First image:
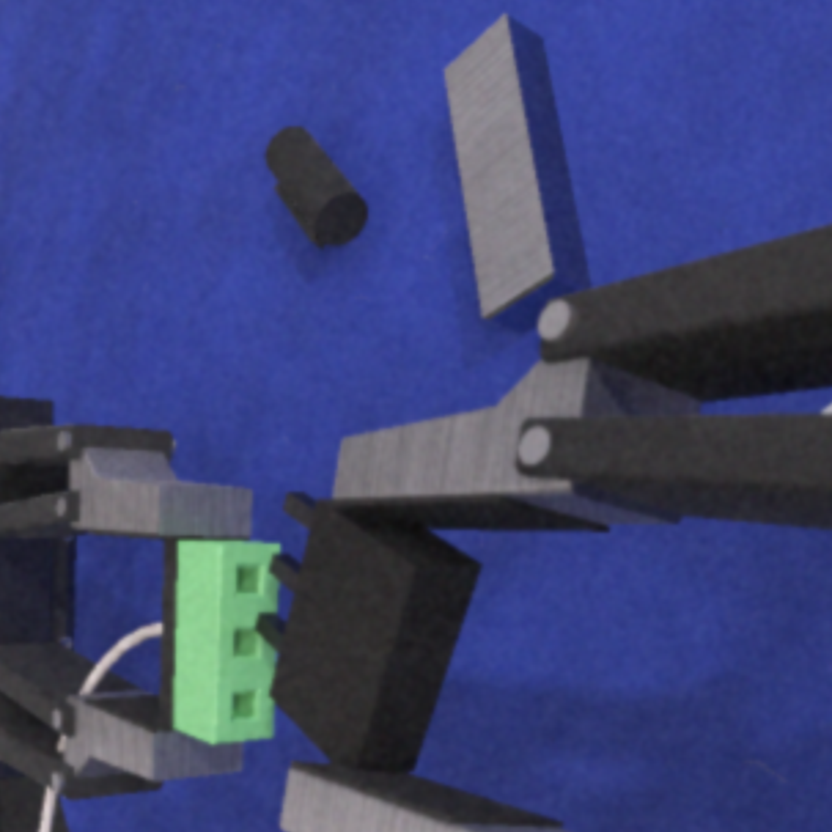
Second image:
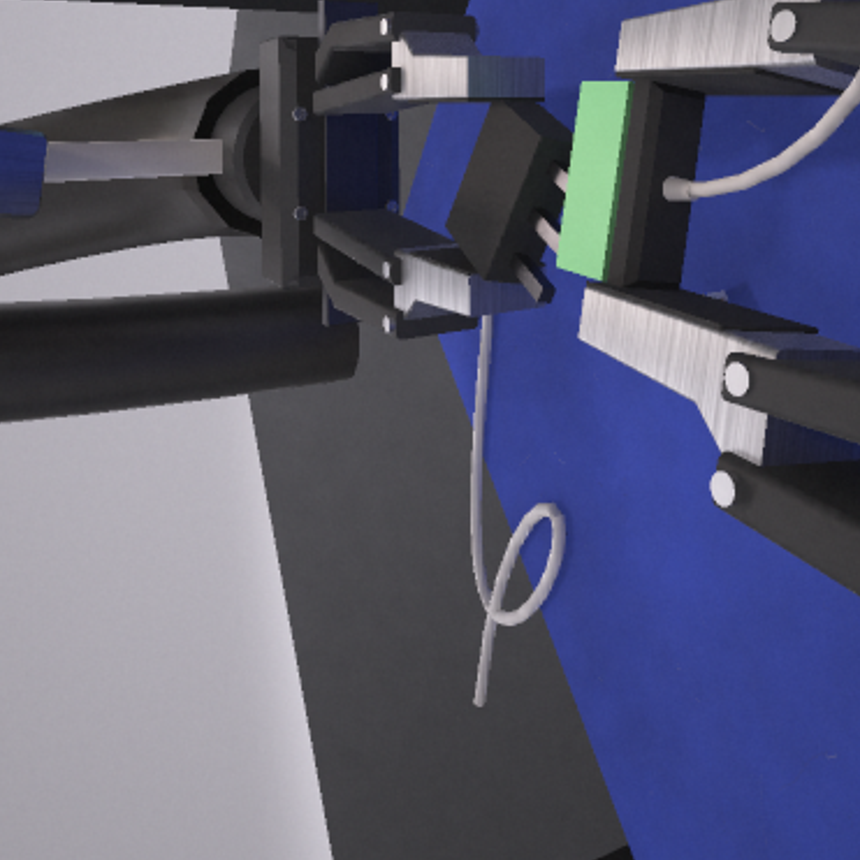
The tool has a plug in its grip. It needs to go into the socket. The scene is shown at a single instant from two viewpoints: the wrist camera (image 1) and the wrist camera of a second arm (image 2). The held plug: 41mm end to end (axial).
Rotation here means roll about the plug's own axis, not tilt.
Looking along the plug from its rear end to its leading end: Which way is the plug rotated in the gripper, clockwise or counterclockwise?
counterclockwise

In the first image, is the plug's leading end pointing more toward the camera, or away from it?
away

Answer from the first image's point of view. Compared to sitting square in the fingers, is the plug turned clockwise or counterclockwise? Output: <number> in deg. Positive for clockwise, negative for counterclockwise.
-12

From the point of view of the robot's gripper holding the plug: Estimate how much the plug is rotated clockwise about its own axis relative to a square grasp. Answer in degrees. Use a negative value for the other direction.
-12

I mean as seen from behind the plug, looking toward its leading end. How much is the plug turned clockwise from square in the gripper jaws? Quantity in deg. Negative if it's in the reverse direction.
-12
